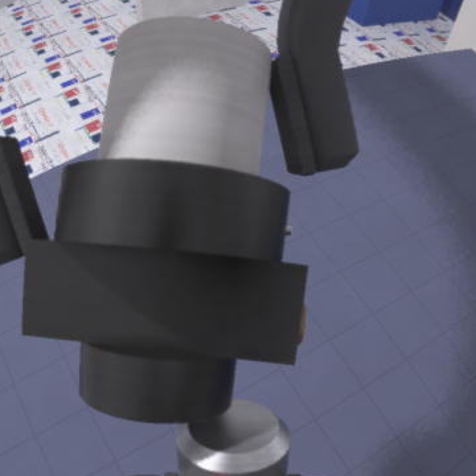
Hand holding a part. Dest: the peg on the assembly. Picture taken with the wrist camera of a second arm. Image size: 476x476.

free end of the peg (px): x=233, y=424
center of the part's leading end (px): x=155, y=395
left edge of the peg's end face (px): x=187, y=426
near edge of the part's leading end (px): x=152, y=424
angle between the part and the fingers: 25 degrees
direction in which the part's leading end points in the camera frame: [-0.12, 0.97, 0.21]
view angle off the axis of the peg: 53 degrees
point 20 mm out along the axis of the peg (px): x=235, y=303
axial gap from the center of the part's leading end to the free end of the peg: 4.2 mm
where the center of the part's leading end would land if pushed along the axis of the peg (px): x=157, y=417
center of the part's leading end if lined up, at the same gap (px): x=233, y=402

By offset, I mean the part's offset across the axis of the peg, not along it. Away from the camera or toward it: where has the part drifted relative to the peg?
Away from it

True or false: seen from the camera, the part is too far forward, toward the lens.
False

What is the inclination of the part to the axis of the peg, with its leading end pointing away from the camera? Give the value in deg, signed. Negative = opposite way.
-15

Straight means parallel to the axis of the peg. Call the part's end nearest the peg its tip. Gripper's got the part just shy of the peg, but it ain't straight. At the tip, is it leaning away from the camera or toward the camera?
Toward

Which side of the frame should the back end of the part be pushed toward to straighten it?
Left

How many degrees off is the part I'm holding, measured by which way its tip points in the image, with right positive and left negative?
-7°

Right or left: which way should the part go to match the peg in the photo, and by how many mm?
Right, 11.9 mm
